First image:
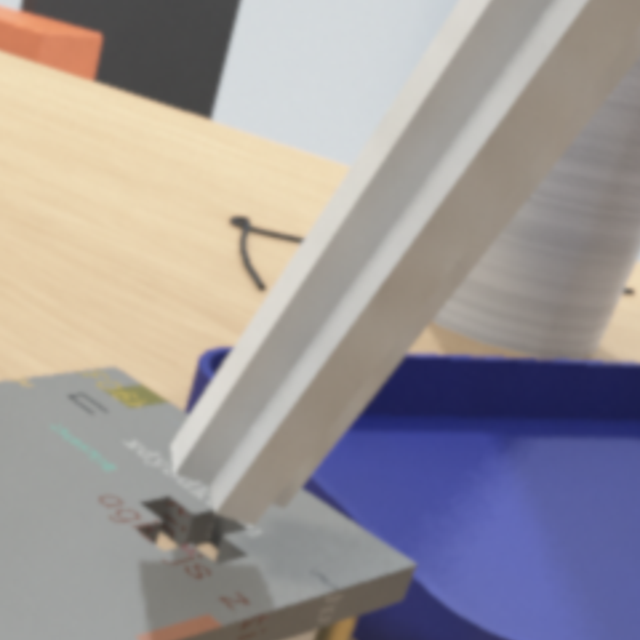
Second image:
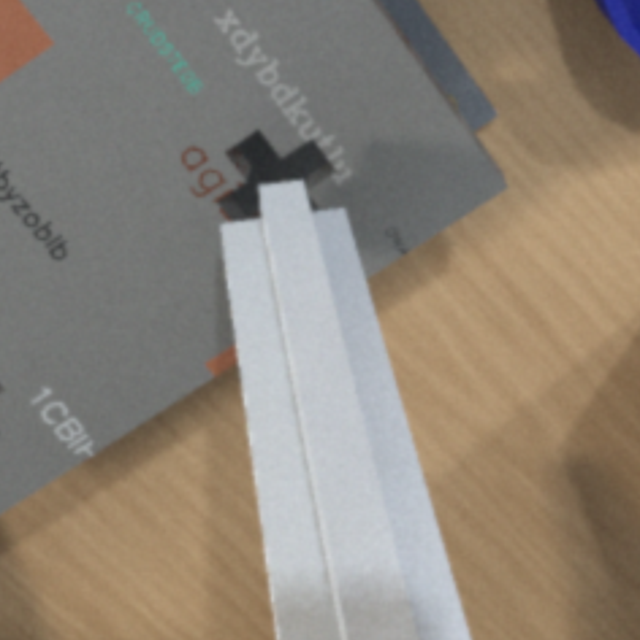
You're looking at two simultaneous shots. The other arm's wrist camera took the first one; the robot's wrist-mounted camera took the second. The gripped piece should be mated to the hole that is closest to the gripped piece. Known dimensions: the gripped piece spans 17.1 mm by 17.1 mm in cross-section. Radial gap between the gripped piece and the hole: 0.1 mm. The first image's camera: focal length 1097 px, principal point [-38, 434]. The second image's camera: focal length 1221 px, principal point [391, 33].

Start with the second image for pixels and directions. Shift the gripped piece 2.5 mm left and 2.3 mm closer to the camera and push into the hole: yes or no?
No. Tilt the gripped piece's back end 14 degrees left and 12 degrees closer to the camera, pivoting on its leading end. Twist it 33 degrees counterclockwise, as seen from its back end. Then make that move, and push it straight in.
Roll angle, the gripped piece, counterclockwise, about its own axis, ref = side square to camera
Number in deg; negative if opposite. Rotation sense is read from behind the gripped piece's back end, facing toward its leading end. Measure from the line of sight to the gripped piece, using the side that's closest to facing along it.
-7
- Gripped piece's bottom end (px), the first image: [227, 476]
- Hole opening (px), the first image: [192, 528]
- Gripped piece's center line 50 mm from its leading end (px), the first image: [441, 177]
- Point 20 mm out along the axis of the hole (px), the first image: [227, 408]
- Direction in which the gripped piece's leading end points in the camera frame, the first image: [-0.33, 0.70, 0.64]
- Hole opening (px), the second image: [276, 186]
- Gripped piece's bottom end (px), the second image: [284, 233]
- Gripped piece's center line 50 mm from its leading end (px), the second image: [346, 523]
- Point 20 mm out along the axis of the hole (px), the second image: [264, 241]
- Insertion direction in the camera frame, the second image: [-0.01, -0.24, 0.97]
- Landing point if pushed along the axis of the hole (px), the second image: [289, 204]
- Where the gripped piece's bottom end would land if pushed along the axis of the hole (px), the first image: [208, 540]
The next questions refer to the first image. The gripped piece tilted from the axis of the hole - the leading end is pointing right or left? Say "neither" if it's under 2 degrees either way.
Left
